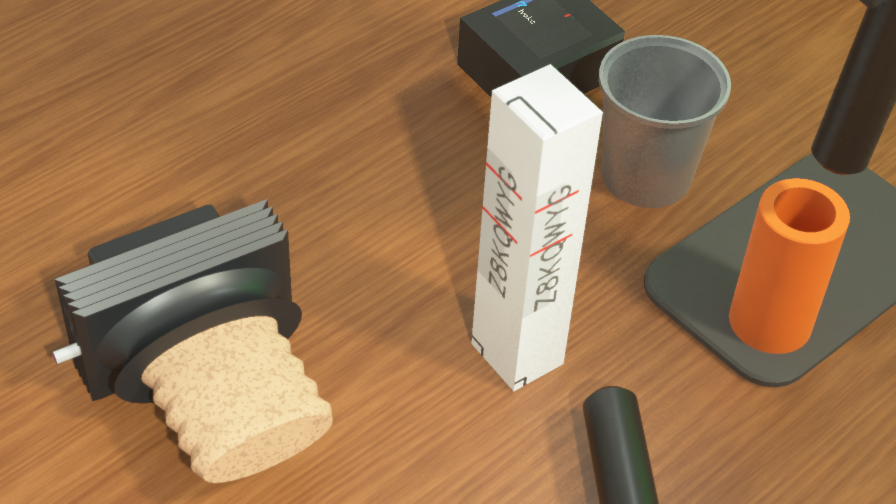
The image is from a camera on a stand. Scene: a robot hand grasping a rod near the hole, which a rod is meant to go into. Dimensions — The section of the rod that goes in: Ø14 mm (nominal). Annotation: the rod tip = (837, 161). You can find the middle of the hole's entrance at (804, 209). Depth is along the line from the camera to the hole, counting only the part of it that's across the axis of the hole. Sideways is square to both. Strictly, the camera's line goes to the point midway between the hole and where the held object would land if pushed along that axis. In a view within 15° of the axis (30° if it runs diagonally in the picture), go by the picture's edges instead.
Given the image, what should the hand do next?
Tilt the rod's back end 4° left and 8° towards the camera, pivoting on its tip. Move the rod 4 mm left and 2 mm away from the camera. Then push it straight in.

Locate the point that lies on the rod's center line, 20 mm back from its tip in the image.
(864, 95)

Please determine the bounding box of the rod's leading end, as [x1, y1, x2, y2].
[816, 148, 857, 174]

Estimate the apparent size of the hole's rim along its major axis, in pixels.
63 px

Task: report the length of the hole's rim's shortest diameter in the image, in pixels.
43 px

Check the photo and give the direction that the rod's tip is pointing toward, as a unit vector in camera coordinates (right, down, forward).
[-0.16, 0.73, 0.67]

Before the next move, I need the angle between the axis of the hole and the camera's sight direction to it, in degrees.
46°

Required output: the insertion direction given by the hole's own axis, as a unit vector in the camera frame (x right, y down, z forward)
[-0.04, 0.67, 0.75]

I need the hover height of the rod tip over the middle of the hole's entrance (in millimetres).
21 mm

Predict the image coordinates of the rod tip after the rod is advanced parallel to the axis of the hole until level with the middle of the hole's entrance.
(818, 220)
